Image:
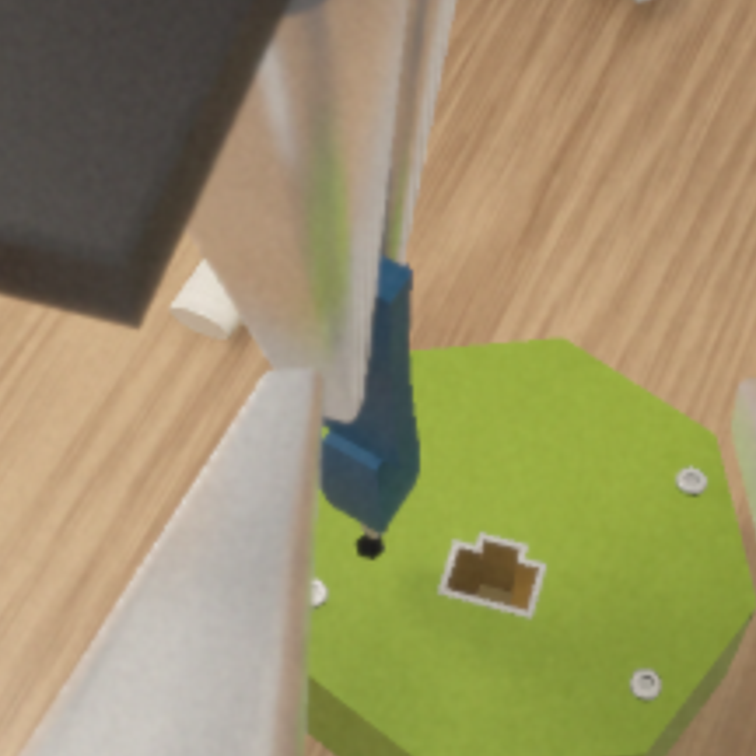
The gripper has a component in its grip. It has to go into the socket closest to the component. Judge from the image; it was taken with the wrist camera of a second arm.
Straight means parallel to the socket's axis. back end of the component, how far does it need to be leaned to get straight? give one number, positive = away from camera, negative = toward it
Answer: +5°
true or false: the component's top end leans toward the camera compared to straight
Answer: true
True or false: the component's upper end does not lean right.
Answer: true
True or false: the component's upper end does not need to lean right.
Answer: false
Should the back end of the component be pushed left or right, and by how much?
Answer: Right, 2°
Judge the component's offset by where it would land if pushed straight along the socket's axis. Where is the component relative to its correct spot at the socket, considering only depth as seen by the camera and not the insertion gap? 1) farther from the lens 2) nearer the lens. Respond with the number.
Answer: 2
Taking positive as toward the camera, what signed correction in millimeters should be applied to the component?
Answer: -3 mm
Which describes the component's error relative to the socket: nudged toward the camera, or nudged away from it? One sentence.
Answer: It's nudged toward the camera.
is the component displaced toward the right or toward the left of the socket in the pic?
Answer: toward the right
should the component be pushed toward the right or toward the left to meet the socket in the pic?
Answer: toward the left
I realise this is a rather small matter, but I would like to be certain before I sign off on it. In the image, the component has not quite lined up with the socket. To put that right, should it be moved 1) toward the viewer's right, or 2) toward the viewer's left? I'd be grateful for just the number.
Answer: 2
